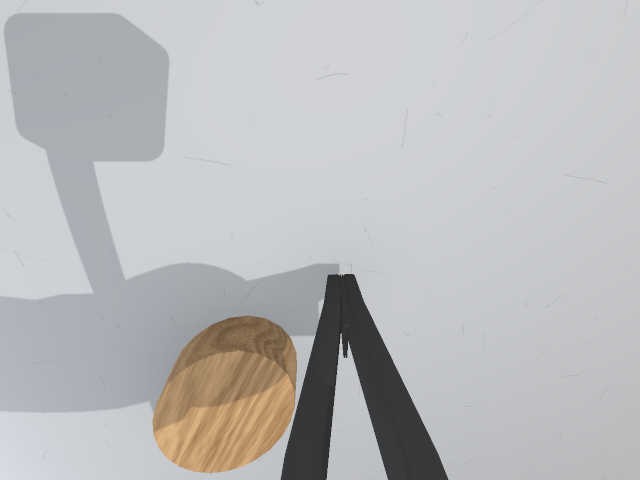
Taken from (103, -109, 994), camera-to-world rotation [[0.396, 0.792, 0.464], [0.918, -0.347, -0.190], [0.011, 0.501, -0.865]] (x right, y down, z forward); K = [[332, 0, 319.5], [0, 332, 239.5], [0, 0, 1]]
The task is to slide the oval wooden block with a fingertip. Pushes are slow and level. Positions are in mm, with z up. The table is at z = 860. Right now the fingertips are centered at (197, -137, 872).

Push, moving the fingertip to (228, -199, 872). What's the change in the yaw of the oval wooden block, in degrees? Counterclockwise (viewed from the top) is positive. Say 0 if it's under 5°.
0

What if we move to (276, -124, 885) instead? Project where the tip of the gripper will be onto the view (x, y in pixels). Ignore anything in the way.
(420, 404)

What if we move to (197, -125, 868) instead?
(364, 276)
